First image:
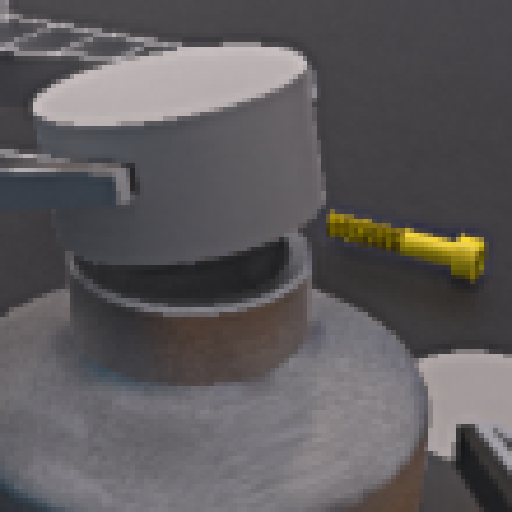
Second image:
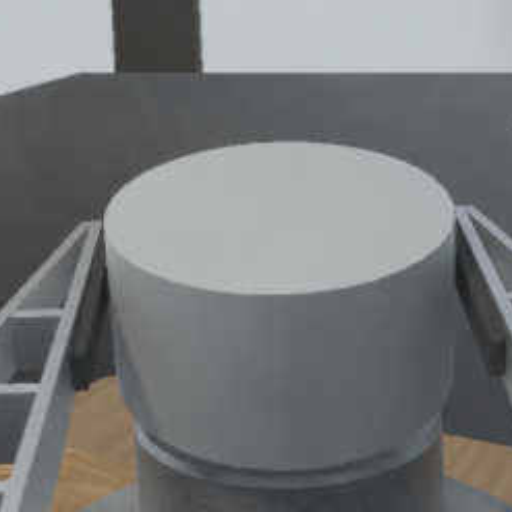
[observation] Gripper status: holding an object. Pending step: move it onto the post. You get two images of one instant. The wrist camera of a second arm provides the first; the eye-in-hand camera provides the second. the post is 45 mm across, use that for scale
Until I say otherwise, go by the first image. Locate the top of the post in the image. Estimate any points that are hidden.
(190, 248)

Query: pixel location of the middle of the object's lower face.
(190, 214)

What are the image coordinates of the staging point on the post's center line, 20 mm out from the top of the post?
(190, 148)

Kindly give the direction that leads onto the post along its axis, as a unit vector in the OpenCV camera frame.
[0.06, 0.91, 0.42]

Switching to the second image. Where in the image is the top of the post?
(286, 408)

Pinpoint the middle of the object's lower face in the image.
(283, 362)

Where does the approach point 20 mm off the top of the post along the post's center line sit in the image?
(281, 275)

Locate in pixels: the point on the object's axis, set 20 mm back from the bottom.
(279, 239)

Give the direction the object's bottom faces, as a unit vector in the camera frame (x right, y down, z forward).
[0.05, 0.96, 0.26]

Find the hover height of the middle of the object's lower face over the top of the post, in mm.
6.9 mm

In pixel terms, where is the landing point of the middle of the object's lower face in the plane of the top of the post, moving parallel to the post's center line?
(285, 408)

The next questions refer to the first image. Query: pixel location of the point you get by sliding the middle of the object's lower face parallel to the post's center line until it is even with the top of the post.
(190, 248)

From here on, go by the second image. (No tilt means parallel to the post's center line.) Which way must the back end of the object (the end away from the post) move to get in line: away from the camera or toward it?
Away from the camera

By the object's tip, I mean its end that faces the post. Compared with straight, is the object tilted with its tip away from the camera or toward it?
It's tilted with its tip away from the camera.
